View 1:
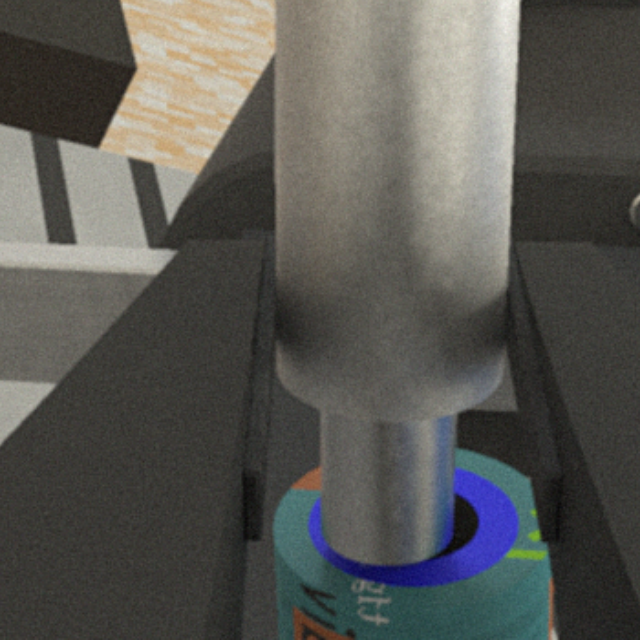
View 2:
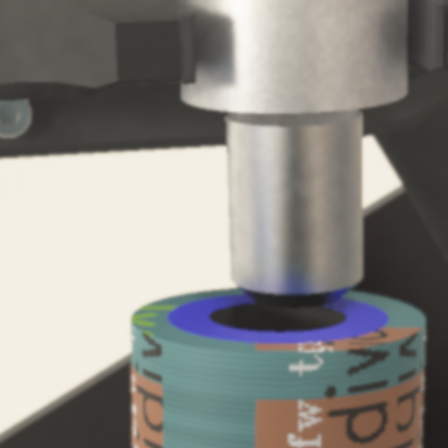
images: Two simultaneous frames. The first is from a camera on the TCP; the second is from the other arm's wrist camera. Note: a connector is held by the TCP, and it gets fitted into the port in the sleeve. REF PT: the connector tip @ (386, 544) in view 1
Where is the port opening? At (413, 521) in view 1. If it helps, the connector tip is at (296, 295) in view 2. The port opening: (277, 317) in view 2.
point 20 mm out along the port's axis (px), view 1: (410, 274)
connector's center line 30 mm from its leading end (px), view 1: (394, 142)
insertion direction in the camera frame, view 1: [0.02, 0.92, 0.40]
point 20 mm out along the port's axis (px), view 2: (280, 14)
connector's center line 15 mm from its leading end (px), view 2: (293, 79)
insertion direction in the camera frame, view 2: [0.00, 0.95, 0.31]
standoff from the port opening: 0.7 mm
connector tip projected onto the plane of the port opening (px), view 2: (296, 304)
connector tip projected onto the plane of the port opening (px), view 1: (386, 552)
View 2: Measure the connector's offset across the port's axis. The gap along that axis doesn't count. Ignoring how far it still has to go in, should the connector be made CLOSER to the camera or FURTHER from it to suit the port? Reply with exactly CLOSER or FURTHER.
CLOSER
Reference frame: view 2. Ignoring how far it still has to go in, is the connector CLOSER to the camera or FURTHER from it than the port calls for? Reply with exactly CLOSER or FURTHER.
FURTHER
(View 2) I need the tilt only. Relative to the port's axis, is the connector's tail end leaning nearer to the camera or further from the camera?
nearer
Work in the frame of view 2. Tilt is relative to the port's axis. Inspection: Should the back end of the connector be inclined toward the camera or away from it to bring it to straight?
The back end should be inclined 3° away from the camera.
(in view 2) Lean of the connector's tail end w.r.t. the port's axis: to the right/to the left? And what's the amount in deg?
left, 1°
